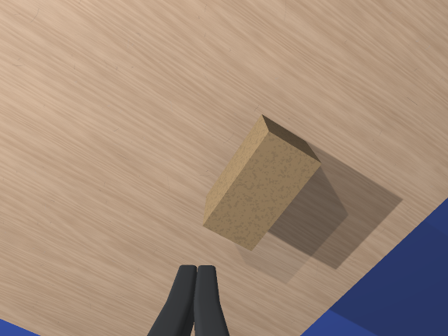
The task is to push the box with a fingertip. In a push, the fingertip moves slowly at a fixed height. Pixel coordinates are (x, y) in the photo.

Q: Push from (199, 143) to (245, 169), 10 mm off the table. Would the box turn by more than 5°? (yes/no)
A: no
